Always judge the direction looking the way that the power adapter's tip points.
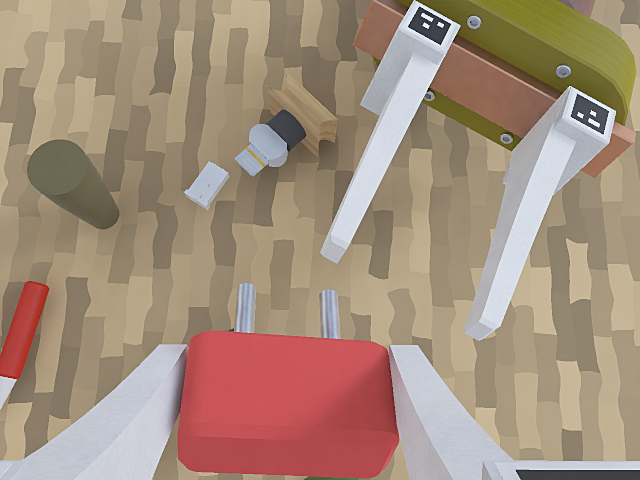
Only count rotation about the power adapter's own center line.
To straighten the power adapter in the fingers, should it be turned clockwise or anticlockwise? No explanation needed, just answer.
Anticlockwise
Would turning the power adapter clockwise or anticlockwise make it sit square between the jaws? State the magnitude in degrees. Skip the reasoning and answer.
Anticlockwise, 9 degrees
